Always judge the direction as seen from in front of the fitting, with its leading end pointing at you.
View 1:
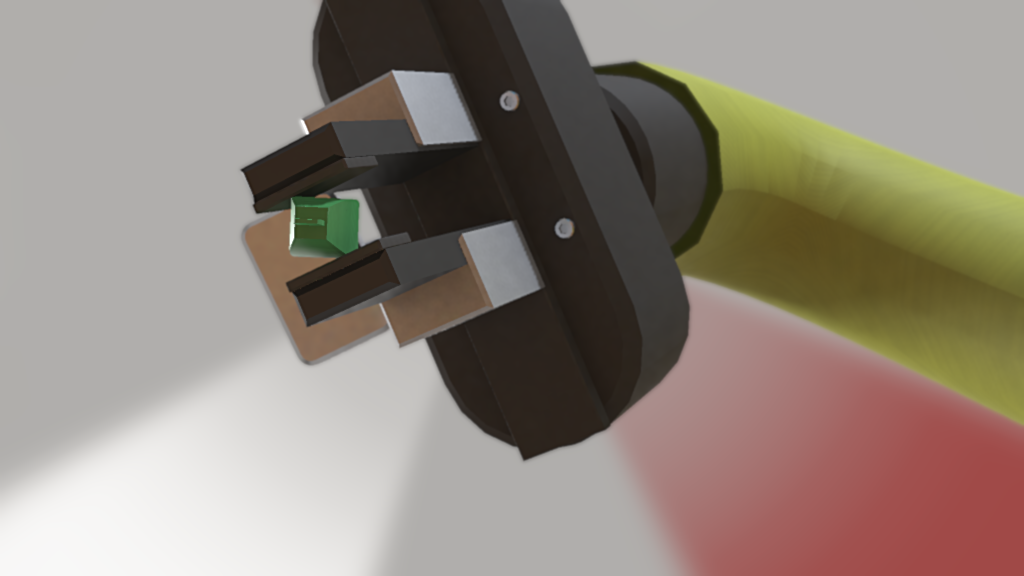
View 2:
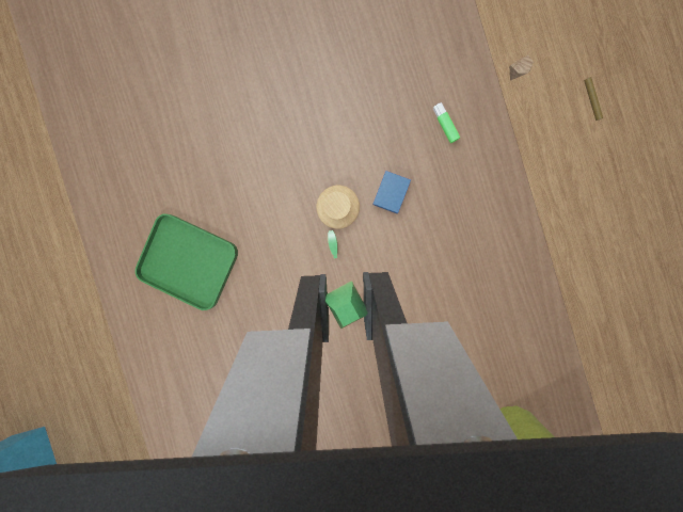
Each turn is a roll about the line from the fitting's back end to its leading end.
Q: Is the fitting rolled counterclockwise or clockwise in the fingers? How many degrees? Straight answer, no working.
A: 26° clockwise
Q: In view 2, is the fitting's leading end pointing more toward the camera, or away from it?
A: Away
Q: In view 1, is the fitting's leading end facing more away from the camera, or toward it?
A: Toward
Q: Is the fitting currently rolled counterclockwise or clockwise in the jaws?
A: Clockwise
